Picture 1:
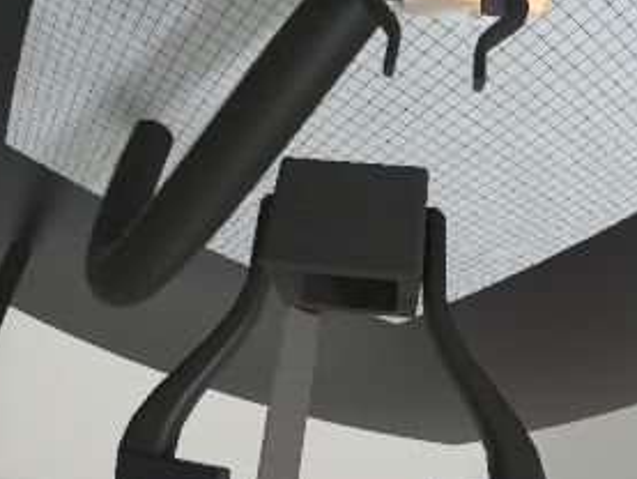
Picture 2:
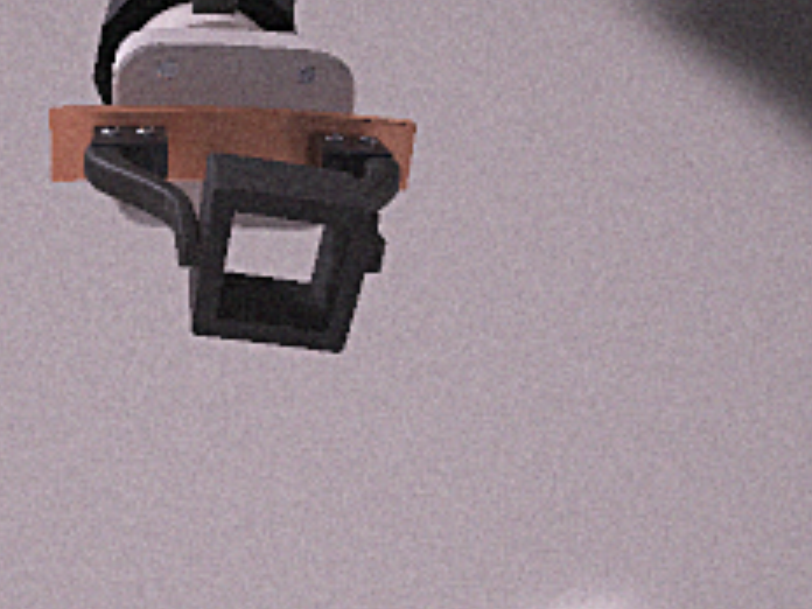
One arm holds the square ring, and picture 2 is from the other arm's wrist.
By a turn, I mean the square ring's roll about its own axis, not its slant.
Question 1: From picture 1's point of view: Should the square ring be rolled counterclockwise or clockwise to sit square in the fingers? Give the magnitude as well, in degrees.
5.7 deg clockwise
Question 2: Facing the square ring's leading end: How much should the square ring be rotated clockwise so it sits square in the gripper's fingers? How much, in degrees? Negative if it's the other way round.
-5.7
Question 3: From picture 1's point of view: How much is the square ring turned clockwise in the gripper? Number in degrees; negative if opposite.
-5.7
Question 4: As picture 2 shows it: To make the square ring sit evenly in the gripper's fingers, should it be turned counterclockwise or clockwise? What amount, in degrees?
5.7 deg counterclockwise
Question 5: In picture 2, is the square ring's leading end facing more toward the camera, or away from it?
toward
